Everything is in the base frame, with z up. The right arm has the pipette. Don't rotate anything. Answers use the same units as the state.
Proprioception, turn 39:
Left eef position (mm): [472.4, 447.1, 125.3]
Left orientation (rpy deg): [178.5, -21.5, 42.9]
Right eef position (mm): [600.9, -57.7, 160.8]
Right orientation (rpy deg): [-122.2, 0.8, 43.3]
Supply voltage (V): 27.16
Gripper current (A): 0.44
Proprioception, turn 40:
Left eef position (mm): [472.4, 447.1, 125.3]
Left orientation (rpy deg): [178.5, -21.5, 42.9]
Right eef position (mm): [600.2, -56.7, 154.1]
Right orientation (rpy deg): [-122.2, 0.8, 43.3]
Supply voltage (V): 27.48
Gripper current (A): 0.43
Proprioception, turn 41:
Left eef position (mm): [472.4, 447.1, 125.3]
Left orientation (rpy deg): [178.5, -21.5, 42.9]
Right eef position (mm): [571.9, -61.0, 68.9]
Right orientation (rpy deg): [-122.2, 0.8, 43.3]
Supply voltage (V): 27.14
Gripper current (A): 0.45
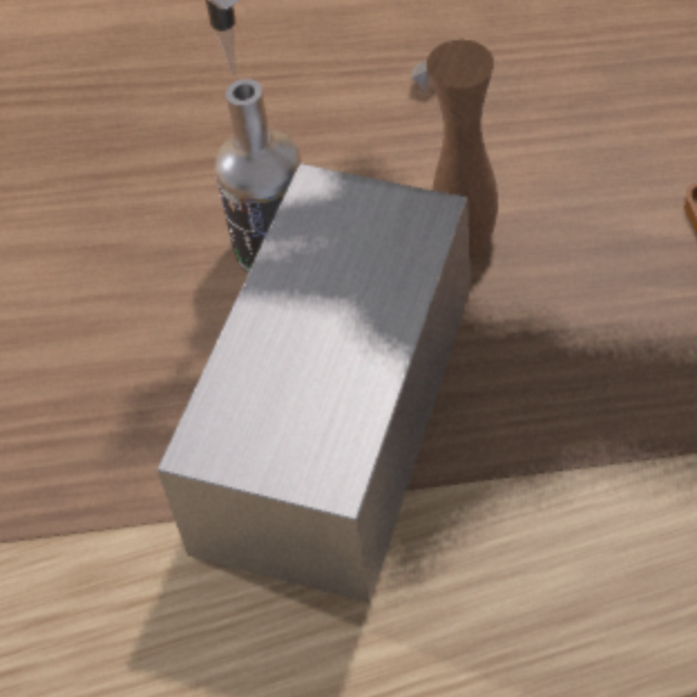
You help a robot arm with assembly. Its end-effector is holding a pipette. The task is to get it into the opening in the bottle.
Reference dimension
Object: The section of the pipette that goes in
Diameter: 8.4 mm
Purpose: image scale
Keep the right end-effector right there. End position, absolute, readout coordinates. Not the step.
[571.9, -61.0, 68.9]
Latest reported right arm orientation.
[-122.2, 0.8, 43.3]
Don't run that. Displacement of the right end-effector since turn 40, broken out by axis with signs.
[-28.3, -4.3, -85.2]
